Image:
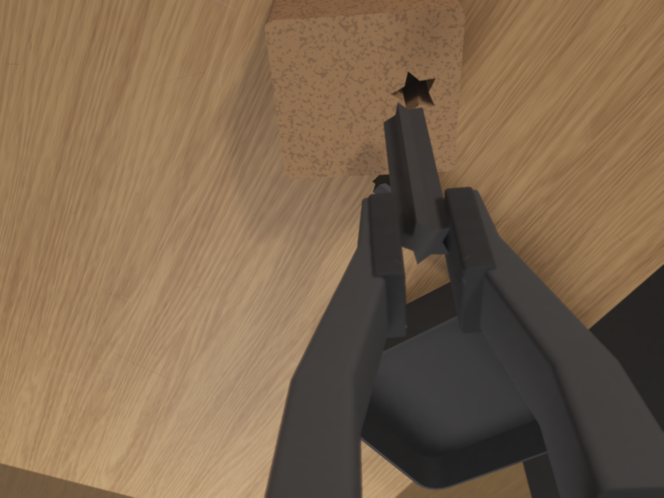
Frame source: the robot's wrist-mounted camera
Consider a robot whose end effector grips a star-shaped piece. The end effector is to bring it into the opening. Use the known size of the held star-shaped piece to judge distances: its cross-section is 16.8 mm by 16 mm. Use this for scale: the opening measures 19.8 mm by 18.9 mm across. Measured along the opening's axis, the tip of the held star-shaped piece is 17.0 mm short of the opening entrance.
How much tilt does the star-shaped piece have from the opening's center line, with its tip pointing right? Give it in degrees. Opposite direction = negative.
0
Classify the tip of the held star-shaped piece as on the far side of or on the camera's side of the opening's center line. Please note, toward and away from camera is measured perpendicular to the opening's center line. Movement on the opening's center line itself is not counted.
Far side
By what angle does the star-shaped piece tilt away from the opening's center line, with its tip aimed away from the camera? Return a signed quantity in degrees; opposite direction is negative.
0
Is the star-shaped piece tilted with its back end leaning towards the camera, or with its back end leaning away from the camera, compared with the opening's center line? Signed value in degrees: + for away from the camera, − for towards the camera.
0
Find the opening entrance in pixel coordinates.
(415, 93)
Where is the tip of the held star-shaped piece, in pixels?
(405, 120)
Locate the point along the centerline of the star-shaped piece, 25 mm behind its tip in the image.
(410, 151)
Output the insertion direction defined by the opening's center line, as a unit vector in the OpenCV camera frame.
[0.01, -0.63, 0.78]
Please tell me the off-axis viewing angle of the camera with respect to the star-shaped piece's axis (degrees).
27
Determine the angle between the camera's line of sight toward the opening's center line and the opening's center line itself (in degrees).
25
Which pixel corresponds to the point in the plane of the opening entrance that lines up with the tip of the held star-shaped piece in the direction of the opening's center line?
(401, 102)
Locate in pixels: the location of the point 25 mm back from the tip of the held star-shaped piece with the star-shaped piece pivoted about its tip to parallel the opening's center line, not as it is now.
(410, 151)
